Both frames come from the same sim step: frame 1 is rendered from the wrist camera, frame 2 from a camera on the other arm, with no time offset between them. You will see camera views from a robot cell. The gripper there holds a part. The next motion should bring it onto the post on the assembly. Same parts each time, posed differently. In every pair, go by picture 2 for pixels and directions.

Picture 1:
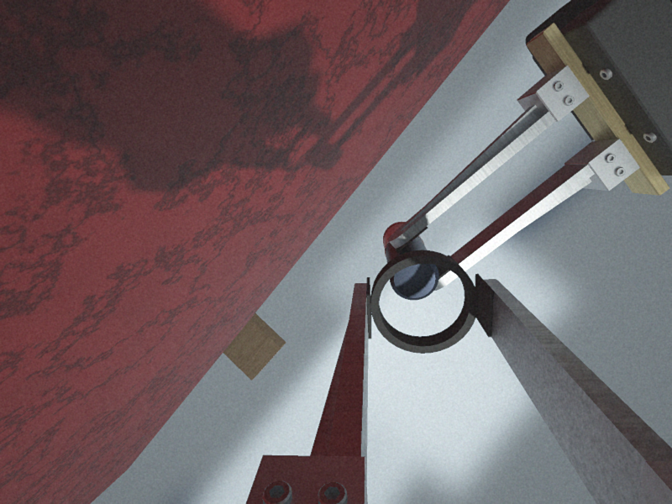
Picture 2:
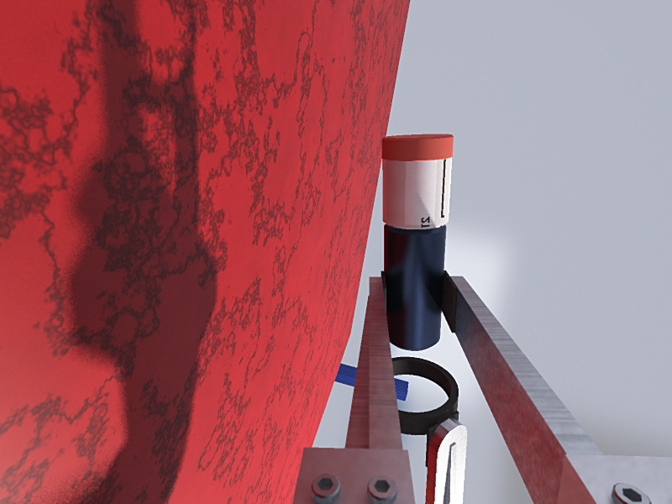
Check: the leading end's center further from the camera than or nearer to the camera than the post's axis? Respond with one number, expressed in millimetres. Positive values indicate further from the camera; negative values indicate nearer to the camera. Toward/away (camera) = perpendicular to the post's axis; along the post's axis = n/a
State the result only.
0.0
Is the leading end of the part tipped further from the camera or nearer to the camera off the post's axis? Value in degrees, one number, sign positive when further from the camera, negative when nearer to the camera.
0
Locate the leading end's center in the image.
[410, 383]
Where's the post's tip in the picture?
[411, 337]
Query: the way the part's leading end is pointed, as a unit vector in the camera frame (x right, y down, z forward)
[-0.04, -0.94, -0.33]
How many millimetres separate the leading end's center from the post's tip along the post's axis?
23.5 mm

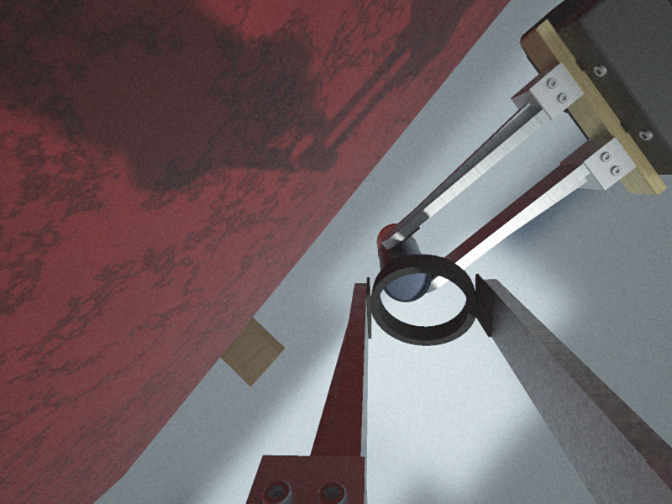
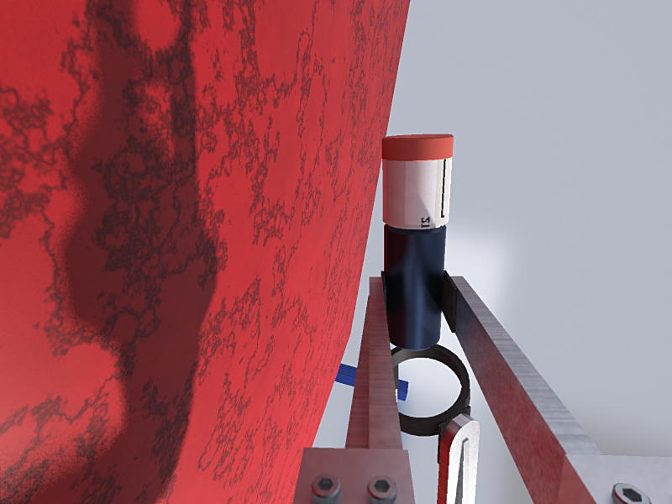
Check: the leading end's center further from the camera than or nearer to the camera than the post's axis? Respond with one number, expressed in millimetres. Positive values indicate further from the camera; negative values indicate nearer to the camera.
-3.0
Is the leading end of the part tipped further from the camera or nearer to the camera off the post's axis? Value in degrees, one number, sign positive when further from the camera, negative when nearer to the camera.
-19
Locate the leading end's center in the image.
[419, 379]
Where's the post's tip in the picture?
[411, 337]
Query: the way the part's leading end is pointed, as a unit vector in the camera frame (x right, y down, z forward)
[-0.23, -0.78, -0.58]
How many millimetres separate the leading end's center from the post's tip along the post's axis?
18.3 mm

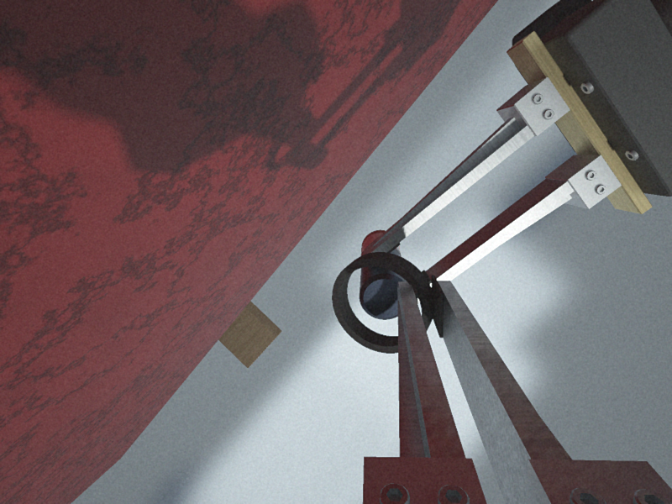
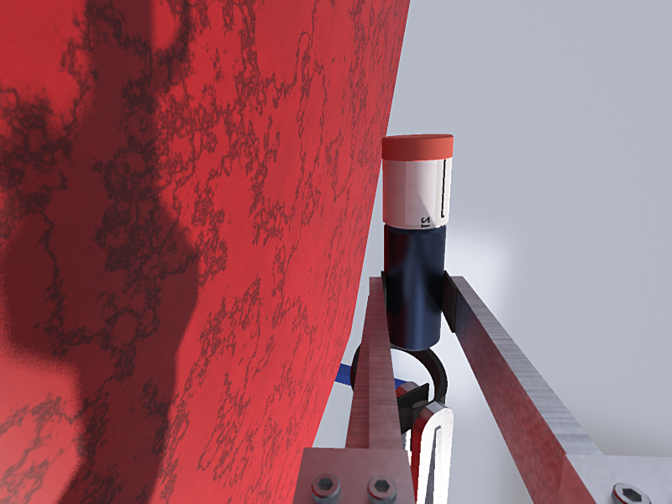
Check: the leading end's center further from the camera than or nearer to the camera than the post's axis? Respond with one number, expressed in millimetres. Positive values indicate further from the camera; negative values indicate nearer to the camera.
-4.2
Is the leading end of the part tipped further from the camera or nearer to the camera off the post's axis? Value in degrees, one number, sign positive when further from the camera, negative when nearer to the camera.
-17
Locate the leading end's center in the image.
[400, 369]
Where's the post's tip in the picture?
[411, 337]
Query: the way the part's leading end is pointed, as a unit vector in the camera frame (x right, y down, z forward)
[0.14, -0.78, -0.61]
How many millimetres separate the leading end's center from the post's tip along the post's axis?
13.4 mm
